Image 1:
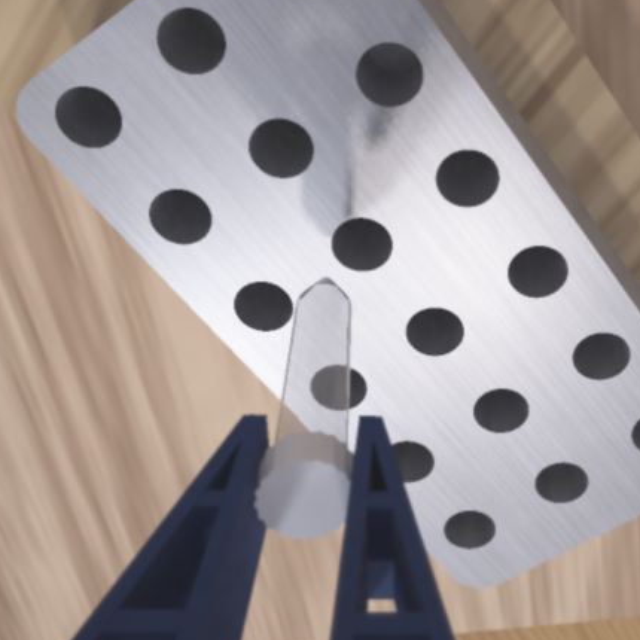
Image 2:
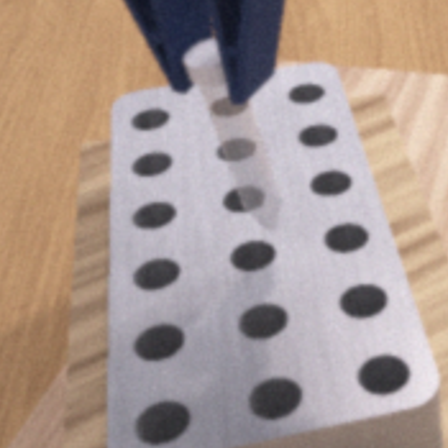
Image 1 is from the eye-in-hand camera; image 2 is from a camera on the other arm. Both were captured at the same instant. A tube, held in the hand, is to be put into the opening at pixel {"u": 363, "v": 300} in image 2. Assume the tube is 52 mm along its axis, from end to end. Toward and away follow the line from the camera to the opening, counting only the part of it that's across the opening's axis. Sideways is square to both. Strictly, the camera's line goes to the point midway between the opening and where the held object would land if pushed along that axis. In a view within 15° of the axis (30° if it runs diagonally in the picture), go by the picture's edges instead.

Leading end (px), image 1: (326, 282)
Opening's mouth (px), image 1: (180, 217)
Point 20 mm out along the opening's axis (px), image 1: (143, 272)
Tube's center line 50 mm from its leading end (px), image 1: (307, 487)
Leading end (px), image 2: (271, 227)
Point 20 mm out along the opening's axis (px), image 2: (355, 241)
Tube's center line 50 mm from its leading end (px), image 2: (213, 60)
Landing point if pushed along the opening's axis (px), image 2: (277, 254)
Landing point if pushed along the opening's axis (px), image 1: (332, 256)
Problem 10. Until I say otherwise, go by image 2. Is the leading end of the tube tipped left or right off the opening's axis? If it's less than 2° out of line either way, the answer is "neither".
Right
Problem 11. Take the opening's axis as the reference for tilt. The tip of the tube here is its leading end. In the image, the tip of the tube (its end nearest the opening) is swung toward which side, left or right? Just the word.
right
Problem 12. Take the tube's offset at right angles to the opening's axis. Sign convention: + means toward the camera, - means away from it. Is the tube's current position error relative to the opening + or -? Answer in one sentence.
The error is -.
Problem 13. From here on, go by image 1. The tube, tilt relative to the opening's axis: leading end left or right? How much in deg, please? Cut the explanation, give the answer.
Left, 4°
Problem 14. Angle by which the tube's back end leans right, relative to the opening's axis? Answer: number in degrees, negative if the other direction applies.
4
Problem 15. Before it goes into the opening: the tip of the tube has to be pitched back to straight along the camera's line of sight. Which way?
Toward the lens
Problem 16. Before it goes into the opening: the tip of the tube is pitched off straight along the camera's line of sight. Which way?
Away from the lens
